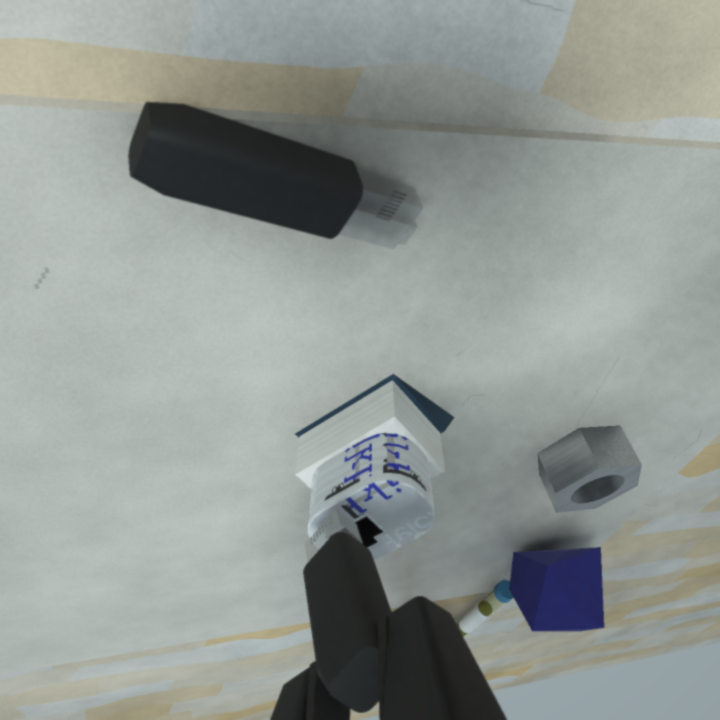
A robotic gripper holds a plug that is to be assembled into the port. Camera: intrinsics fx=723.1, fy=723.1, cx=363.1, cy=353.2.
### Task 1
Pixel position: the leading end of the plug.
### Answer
[330, 533]
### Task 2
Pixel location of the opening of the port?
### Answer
[356, 534]
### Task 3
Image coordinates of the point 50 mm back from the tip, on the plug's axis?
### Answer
[361, 660]
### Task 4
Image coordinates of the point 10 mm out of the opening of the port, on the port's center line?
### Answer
[355, 564]
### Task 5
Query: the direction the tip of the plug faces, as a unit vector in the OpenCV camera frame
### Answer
[-0.15, -0.21, 0.97]
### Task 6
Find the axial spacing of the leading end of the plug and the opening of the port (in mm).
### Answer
8 mm
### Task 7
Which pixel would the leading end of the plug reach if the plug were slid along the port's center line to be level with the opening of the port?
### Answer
[331, 510]
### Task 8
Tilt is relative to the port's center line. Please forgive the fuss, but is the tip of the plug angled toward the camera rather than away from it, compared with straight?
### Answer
No
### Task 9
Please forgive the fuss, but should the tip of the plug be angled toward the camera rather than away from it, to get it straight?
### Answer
Yes
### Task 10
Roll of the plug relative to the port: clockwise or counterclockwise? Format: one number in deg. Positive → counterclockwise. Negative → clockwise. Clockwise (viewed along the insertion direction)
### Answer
10
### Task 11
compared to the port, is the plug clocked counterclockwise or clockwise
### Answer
counterclockwise
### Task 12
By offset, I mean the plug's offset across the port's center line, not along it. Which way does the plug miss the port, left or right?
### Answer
left
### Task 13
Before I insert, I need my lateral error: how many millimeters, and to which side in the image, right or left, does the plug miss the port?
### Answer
6 mm, left
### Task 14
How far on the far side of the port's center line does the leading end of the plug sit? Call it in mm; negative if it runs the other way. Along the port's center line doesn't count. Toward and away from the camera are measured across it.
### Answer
-8
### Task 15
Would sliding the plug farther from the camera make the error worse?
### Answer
No
